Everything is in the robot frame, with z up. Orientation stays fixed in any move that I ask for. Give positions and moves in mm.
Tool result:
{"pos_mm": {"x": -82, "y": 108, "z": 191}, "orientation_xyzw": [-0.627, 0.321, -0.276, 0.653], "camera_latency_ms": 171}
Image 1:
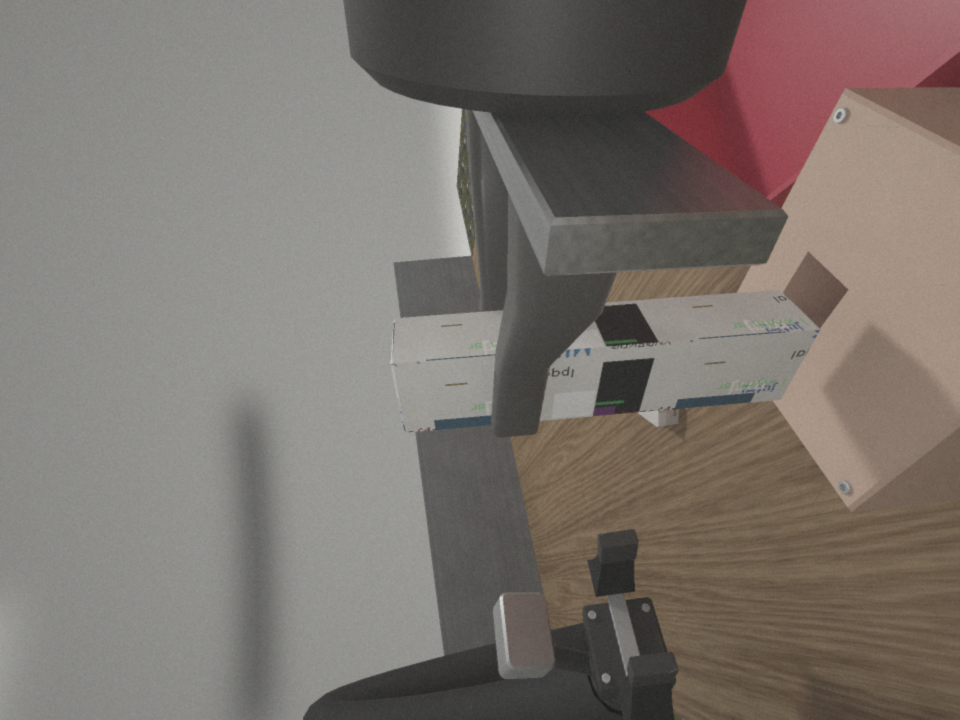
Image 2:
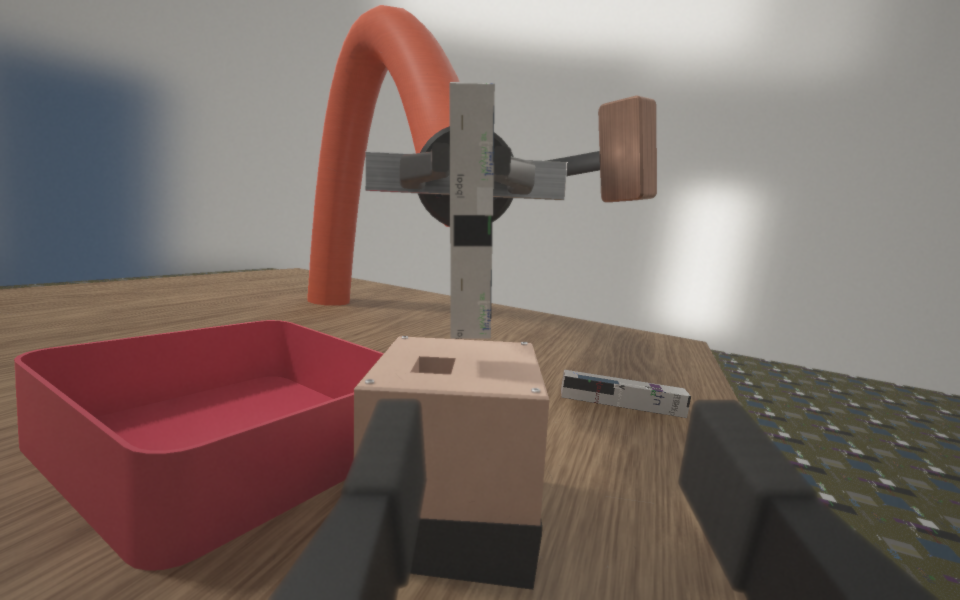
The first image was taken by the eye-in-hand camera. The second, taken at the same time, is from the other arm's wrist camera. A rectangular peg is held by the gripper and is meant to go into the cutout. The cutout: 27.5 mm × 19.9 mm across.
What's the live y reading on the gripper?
108

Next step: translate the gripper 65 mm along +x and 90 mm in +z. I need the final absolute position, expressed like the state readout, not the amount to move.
{"x": -17, "y": 108, "z": 281}
